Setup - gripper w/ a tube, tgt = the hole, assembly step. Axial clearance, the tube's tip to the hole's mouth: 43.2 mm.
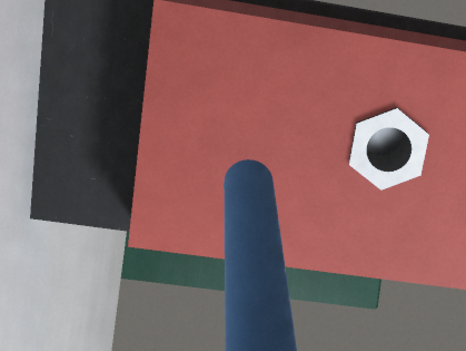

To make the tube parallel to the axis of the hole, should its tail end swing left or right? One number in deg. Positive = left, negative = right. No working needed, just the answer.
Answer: 1

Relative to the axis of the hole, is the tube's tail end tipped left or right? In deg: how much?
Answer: 1° right

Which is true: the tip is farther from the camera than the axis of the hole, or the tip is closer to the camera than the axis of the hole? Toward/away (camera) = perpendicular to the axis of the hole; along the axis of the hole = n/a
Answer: closer

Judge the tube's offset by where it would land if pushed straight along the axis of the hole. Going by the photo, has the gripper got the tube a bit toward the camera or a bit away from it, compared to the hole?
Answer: A bit toward the camera, 13.9 mm.

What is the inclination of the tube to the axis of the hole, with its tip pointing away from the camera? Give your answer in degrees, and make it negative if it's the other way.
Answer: -2

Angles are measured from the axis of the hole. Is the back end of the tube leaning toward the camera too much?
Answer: No

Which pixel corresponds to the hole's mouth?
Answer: (389, 149)

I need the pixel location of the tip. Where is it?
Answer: (248, 183)

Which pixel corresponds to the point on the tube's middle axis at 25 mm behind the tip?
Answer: (252, 229)

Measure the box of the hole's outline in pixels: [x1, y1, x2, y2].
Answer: [366, 127, 411, 171]

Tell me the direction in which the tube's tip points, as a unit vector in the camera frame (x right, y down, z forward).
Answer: [-0.14, -0.40, 0.91]

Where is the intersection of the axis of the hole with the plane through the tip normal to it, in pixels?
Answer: (416, 208)

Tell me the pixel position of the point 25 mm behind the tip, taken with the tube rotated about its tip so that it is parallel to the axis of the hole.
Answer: (249, 226)
